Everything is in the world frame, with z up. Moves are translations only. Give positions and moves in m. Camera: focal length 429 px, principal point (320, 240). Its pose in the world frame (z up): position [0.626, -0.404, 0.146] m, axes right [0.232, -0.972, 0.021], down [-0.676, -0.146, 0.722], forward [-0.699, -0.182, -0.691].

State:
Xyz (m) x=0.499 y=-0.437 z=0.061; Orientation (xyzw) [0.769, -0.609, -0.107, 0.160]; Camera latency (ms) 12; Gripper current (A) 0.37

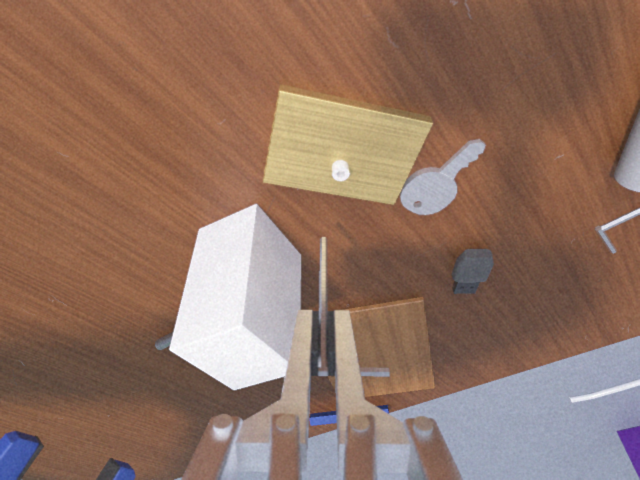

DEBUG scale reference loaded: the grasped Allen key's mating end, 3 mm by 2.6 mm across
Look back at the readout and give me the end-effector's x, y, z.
x=0.499 y=-0.437 z=0.061

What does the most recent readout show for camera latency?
12 ms

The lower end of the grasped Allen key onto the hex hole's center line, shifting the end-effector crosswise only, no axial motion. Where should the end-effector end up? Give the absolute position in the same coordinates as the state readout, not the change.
x=0.527 y=-0.437 z=0.061
